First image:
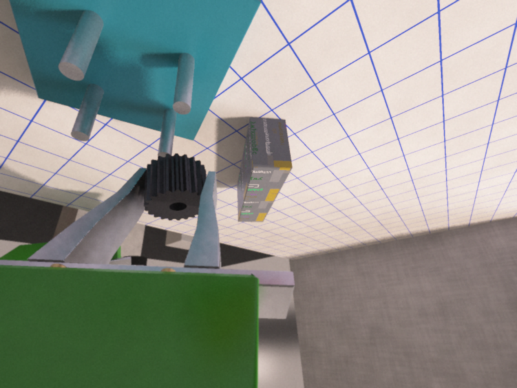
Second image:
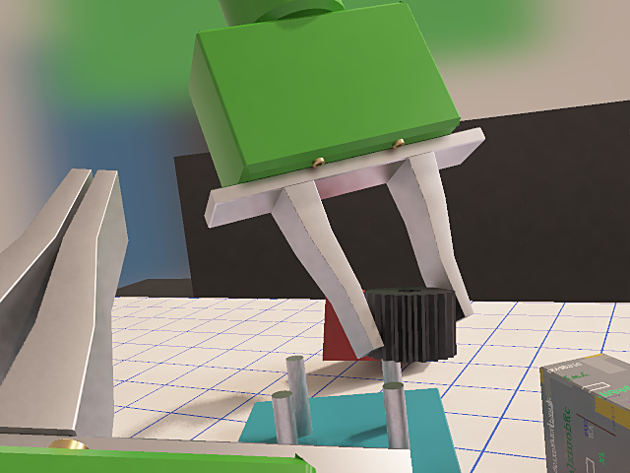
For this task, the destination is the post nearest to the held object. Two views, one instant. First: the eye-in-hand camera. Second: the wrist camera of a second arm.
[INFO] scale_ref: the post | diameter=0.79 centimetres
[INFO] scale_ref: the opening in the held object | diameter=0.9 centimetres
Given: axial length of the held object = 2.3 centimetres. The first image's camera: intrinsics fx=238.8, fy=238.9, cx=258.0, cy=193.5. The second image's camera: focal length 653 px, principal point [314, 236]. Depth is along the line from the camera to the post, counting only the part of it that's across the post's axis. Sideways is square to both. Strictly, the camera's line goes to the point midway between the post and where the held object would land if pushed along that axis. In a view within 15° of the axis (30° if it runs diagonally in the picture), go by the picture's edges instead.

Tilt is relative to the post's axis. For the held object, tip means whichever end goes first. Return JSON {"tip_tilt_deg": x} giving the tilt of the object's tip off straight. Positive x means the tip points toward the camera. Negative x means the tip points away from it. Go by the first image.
{"tip_tilt_deg": -6.8}

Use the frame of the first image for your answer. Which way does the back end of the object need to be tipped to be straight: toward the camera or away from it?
The back end needs to be tipped away from the camera.

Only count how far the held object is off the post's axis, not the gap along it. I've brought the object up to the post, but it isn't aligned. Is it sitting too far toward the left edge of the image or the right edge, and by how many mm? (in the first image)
The right edge, 8 mm

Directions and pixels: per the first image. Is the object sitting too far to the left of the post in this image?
No
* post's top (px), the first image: [164, 155]
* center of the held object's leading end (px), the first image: [176, 172]
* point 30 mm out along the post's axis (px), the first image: [158, 201]
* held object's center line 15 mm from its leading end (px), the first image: [177, 193]
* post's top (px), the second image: [392, 385]
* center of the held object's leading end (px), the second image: [410, 353]
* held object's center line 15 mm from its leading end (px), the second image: [409, 313]
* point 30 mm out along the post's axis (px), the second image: [384, 306]
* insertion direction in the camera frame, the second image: [0.11, 0.98, 0.13]
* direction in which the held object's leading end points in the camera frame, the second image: [0.02, 1.00, 0.01]
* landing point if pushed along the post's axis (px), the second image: [413, 381]
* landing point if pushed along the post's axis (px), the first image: [178, 156]
